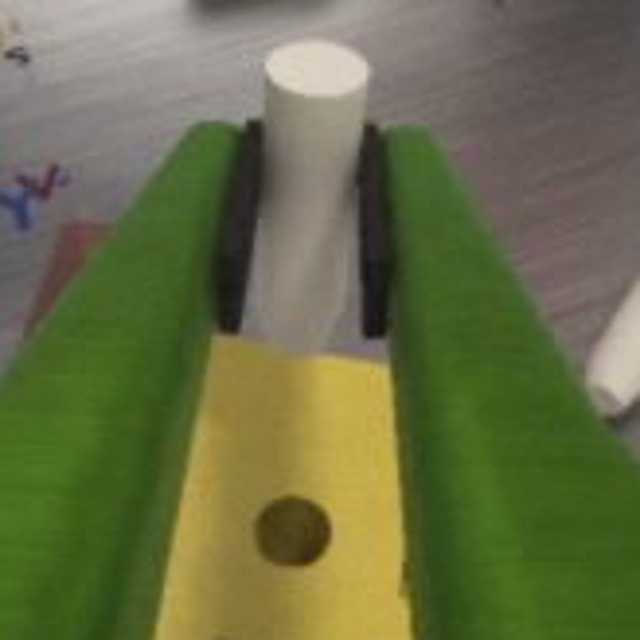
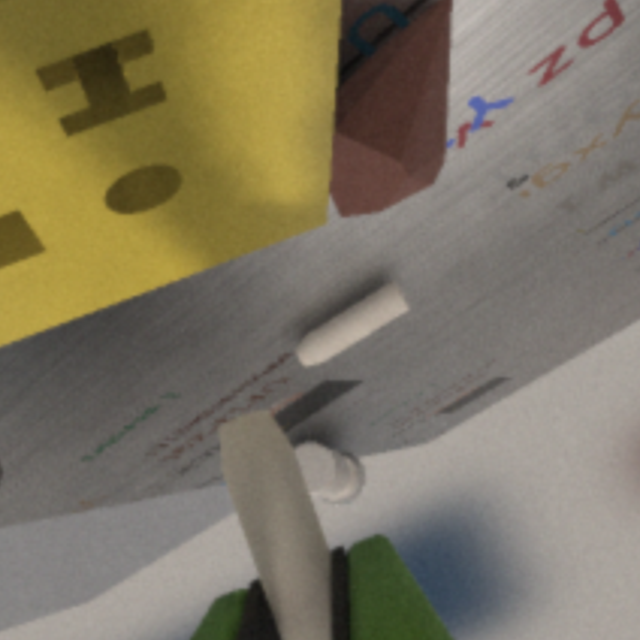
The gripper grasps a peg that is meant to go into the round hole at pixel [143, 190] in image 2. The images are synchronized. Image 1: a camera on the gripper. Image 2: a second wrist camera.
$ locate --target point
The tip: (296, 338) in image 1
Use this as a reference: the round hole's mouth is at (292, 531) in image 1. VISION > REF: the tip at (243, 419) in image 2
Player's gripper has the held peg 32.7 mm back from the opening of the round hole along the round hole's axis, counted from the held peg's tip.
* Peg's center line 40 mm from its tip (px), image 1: (316, 81)
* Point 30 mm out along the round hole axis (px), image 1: (293, 408)
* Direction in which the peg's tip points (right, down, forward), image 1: [-0.06, 0.80, 0.59]
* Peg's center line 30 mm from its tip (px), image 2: (310, 610)
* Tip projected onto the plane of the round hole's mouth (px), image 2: (164, 215)
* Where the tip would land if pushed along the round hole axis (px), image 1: (295, 476)

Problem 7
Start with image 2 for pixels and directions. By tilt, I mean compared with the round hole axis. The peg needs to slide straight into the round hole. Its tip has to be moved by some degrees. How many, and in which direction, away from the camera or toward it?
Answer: 6 degrees, away from the camera.

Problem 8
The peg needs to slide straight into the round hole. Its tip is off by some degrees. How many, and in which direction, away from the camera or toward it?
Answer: 6 degrees, toward the camera.

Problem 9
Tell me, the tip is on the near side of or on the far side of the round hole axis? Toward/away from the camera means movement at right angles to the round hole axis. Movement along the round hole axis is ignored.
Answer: Far side

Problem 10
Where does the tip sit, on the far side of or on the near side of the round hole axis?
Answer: Far side

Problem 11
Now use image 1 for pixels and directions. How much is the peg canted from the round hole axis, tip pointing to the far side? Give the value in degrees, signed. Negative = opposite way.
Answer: -5

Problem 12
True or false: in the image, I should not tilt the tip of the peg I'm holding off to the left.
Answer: True

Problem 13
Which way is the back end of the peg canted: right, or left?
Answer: It's canted right.
